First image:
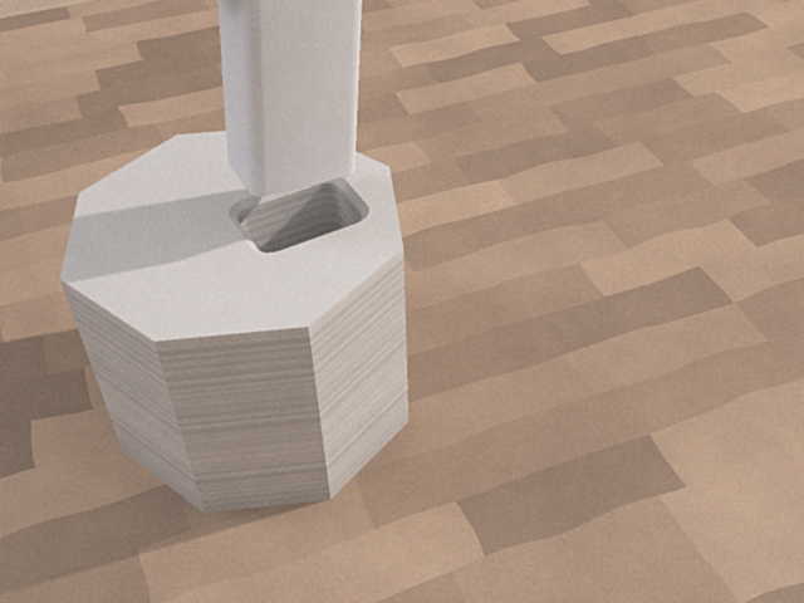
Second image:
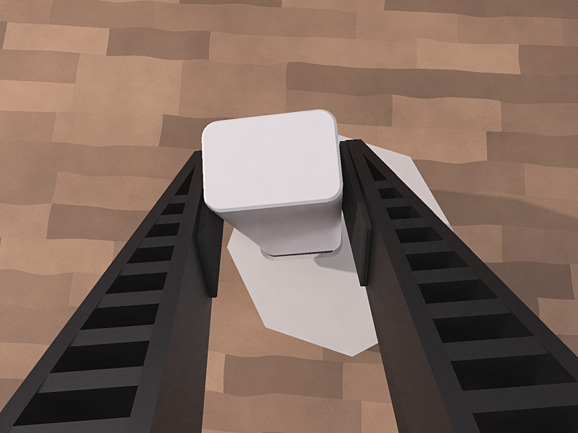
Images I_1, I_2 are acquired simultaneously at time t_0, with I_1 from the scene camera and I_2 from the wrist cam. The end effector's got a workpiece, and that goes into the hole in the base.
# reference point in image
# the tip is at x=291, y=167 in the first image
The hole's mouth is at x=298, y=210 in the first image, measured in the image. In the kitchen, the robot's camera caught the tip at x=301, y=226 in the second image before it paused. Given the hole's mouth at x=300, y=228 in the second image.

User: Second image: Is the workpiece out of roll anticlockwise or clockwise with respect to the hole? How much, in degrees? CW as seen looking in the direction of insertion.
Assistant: 0°

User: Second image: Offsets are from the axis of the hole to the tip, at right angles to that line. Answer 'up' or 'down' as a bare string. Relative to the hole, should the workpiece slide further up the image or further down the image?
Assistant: up

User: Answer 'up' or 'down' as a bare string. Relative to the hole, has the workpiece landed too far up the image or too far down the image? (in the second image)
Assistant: down

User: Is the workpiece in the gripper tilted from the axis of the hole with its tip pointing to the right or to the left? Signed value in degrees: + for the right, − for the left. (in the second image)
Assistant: 6

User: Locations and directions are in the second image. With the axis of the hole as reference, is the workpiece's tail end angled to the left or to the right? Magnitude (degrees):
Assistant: 6° left

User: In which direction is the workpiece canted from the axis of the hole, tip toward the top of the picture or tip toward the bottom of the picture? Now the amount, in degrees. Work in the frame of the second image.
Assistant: 0°

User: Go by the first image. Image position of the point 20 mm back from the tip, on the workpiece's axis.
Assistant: x=290, y=97

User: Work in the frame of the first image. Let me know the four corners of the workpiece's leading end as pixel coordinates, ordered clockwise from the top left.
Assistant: x=227, y=160, x=324, y=138, x=356, y=174, x=255, y=198

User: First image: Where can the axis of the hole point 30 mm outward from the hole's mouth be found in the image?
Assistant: x=286, y=113

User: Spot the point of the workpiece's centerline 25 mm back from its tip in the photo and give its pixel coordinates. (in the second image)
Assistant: x=294, y=213

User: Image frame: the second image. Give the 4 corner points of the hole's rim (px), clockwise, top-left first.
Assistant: x=262, y=206, x=333, y=201, x=338, y=251, x=265, y=256

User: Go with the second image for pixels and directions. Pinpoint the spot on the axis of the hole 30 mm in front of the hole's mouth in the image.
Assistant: x=301, y=213

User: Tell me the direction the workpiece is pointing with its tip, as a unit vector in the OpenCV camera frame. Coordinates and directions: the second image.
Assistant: [0.11, 0.20, 0.98]

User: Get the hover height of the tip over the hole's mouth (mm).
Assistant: 13.1

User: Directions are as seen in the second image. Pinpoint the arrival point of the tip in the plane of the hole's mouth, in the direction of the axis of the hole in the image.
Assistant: x=300, y=232

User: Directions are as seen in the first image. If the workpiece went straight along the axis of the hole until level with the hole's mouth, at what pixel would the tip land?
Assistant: x=296, y=207

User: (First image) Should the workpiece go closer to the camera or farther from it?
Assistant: Closer

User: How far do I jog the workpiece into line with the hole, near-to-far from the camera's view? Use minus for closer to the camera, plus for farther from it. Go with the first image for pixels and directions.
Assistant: -1.5 mm
